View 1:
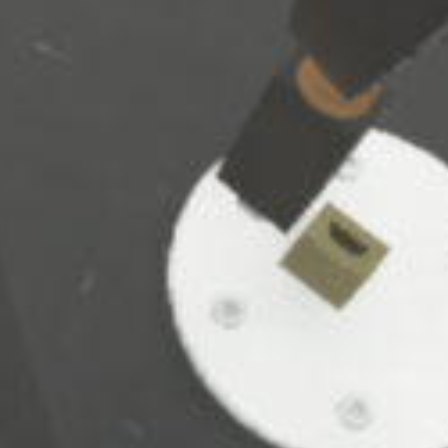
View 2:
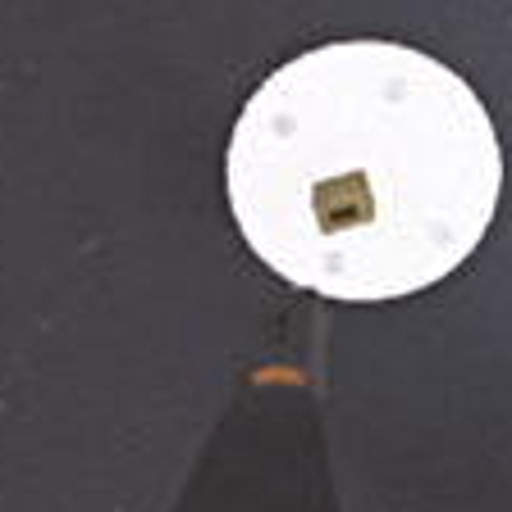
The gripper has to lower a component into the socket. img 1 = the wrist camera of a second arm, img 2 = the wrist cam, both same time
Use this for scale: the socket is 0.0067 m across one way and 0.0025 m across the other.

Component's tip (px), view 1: [250, 210]
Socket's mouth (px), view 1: [346, 240]
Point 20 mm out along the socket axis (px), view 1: [389, 191]
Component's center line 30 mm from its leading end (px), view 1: [311, 120]
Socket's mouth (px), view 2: [343, 214]
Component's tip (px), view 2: [292, 291]
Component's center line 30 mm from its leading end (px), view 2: [282, 361]
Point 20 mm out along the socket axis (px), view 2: [342, 255]
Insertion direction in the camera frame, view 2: [0.01, -0.42, 0.91]
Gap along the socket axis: 8 mm
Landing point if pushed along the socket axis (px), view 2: [294, 273]
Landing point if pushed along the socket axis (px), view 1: [238, 229]

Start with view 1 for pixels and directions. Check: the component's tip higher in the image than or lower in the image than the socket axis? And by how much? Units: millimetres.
Higher, 2 mm

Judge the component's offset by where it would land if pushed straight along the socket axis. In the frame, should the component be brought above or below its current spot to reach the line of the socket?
Below

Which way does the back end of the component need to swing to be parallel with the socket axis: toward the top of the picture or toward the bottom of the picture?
Down

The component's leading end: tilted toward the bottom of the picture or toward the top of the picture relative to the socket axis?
Down

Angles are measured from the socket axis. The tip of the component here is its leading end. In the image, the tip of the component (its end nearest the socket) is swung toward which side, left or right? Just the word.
left

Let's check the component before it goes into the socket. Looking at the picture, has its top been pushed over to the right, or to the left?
Right
